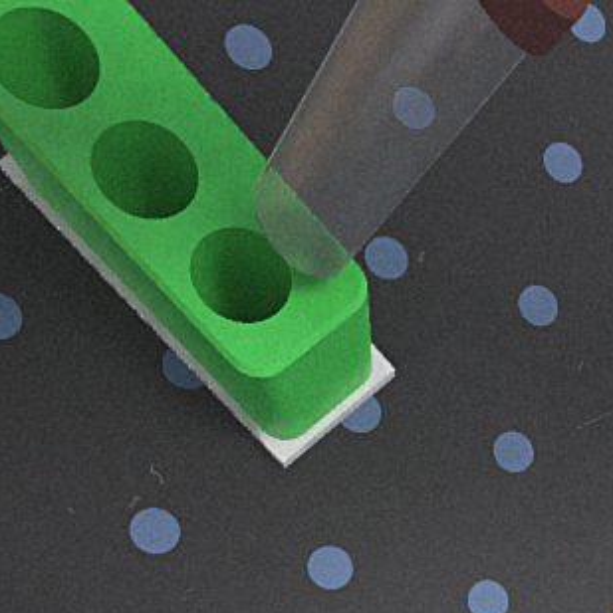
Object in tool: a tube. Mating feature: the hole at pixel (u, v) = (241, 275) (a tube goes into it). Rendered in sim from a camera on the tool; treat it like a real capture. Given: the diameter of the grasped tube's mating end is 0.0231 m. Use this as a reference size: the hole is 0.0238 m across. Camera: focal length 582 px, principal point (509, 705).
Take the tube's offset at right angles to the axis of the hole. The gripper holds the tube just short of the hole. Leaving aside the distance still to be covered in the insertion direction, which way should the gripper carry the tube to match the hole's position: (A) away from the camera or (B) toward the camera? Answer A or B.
B
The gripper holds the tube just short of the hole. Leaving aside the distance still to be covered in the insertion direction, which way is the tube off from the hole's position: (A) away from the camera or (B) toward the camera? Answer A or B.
A
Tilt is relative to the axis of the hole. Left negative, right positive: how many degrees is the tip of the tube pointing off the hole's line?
-31.9°
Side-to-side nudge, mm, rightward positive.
-16.6 mm
